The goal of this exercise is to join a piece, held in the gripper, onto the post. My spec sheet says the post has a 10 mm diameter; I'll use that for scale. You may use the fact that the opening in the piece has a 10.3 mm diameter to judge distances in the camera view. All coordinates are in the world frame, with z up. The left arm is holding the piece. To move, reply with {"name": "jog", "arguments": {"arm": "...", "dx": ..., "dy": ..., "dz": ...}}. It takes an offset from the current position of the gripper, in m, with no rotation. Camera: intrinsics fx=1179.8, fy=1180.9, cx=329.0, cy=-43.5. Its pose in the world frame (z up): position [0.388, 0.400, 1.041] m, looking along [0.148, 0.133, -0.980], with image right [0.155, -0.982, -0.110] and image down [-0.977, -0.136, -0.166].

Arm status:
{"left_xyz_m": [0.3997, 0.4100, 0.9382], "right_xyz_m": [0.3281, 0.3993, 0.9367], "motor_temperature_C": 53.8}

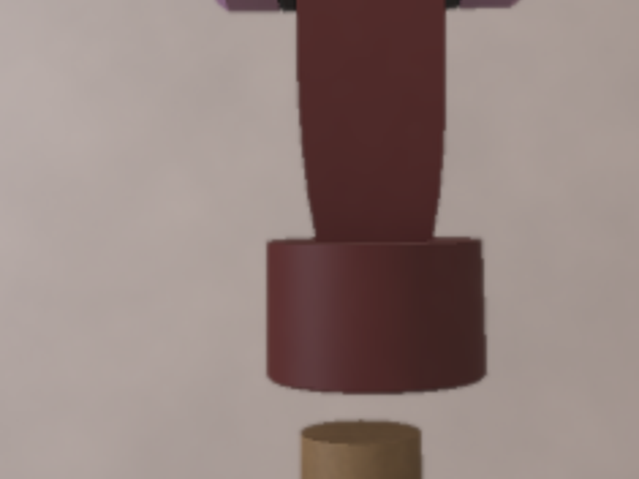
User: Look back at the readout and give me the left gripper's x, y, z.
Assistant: [0.3997, 0.4100, 0.9382]
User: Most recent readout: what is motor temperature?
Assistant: 53.8 C
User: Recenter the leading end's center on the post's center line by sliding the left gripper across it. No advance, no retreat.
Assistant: {"name": "jog", "arguments": {"arm": "left", "dx": -0.0002, "dy": 0.0013, "dz": 0.0009}}
